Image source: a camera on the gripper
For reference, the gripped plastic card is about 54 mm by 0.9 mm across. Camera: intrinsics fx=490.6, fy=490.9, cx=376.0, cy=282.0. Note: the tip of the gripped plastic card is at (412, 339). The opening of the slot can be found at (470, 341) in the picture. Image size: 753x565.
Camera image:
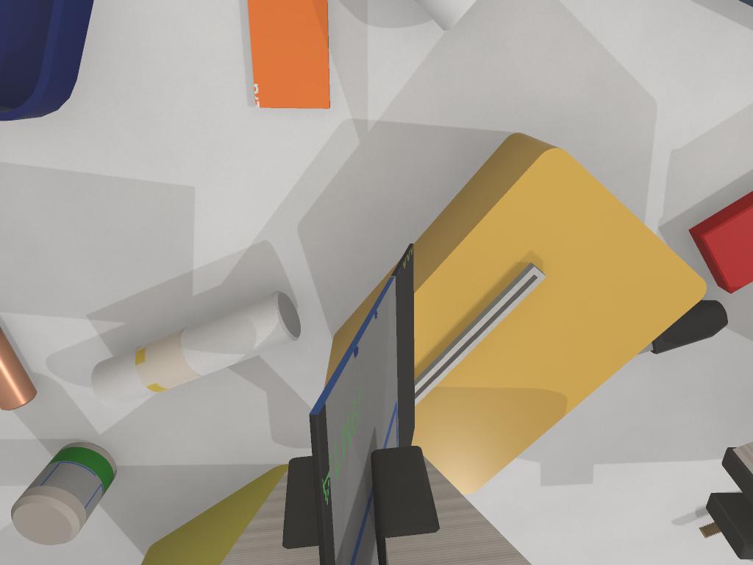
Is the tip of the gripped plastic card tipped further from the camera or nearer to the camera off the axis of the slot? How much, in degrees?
9° further

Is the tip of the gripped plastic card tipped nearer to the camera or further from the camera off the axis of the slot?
Further

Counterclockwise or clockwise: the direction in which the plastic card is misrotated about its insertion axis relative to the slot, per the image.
counterclockwise

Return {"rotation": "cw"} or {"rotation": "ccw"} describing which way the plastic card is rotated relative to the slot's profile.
{"rotation": "ccw"}

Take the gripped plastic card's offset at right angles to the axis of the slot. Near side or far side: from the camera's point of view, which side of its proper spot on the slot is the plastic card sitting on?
Near side

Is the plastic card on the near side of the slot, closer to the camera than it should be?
Yes

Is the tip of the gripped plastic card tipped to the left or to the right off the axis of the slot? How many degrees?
8° right

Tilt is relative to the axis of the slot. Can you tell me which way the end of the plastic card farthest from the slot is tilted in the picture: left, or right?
Left

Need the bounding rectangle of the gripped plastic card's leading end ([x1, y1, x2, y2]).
[410, 248, 414, 422]

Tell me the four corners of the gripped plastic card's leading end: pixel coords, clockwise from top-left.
(410, 248), (413, 248), (414, 422), (411, 421)

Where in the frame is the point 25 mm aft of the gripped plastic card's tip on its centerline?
(400, 381)

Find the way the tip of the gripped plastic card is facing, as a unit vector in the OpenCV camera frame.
[0.18, -0.27, 0.95]

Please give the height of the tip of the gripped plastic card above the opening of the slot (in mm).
11

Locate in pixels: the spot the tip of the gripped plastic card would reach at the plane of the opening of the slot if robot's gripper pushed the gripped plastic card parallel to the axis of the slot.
(410, 321)

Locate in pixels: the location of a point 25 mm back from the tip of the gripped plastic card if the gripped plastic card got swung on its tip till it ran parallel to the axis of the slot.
(419, 393)
